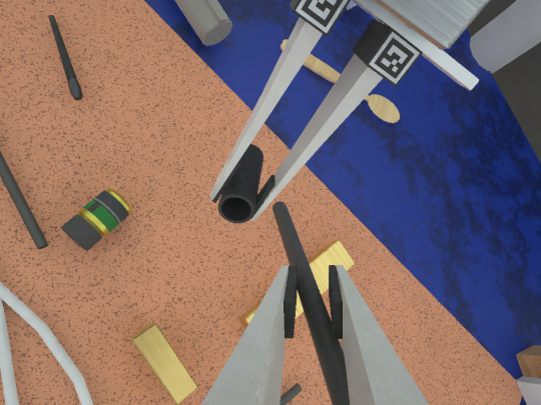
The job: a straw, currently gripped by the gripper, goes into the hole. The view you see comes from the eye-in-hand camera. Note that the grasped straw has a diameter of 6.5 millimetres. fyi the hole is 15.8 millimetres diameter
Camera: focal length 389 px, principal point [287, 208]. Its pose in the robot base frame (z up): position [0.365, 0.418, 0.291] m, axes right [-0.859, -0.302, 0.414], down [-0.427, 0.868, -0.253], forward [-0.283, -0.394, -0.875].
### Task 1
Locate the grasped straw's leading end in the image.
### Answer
[279, 207]
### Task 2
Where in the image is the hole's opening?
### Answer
[236, 209]
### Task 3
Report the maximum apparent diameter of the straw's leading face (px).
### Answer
14 px
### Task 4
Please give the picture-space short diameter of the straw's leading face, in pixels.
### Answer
13 px
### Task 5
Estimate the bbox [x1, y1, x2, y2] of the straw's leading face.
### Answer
[272, 201, 286, 214]
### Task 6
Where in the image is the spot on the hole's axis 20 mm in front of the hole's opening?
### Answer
[230, 234]
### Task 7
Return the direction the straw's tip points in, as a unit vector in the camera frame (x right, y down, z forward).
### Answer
[-0.16, -0.42, 0.89]
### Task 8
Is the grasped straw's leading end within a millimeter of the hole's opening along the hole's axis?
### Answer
No
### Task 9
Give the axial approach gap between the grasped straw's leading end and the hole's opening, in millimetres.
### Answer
21 mm
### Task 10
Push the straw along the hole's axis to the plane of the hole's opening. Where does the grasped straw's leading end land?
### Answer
[282, 181]
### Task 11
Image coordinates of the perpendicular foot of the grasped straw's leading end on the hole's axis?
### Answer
[229, 236]
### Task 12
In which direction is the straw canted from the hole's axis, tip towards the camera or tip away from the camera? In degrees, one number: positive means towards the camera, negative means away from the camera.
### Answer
-14
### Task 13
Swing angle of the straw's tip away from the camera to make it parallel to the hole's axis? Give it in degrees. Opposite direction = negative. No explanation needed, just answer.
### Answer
-14
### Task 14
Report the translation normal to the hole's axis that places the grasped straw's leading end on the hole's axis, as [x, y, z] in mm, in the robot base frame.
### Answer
[11.7, 14.5, -23.7]
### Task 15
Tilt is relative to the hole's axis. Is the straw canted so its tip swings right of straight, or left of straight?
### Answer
Left
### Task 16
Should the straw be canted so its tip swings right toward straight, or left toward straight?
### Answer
Right
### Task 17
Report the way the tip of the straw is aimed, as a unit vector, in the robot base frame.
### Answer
[0.07, -0.67, -0.74]
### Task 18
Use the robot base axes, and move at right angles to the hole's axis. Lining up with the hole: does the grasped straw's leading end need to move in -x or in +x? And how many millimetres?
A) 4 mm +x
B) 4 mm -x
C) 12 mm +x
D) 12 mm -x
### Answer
C
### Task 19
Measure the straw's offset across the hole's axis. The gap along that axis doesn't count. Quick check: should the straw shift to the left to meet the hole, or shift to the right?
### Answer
It should shift to the left.
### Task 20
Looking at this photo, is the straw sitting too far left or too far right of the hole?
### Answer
It's sitting too far right.
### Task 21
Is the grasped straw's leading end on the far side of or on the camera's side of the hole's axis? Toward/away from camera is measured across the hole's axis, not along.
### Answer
Camera's side
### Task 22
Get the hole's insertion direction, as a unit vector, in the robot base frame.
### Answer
[0.00, -0.85, -0.52]
